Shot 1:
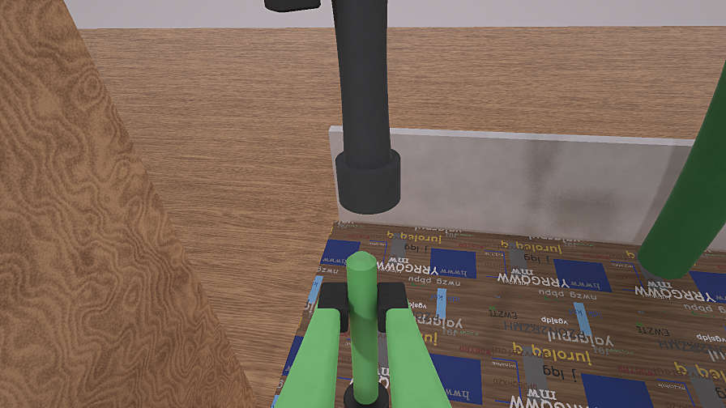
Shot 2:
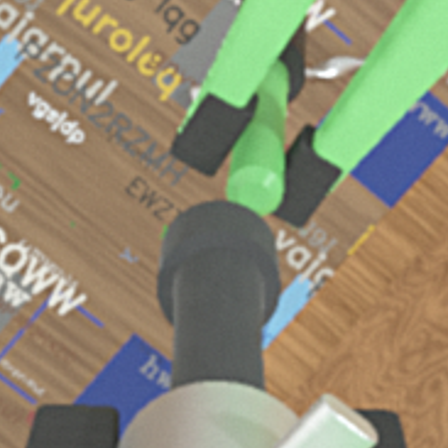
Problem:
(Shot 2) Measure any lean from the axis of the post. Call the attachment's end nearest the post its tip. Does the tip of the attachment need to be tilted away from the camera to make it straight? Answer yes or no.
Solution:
no

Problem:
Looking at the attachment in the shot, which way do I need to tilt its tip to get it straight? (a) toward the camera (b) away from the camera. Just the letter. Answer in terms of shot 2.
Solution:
a

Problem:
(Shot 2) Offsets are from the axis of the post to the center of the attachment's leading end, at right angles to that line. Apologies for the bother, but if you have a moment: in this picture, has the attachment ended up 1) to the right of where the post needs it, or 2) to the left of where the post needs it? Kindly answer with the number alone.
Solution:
2

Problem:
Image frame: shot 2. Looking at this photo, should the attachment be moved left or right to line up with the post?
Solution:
It should be moved right.

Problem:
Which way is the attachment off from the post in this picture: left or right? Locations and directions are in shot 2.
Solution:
left

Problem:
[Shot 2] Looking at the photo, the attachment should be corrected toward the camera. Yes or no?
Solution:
Yes

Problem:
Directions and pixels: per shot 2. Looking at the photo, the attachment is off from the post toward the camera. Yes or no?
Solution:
No

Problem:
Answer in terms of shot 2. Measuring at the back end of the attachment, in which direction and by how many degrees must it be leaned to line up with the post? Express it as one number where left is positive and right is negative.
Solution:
+3°

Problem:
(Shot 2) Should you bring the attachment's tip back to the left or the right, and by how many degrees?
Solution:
The right, 3°

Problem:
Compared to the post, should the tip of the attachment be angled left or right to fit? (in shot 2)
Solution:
Right.
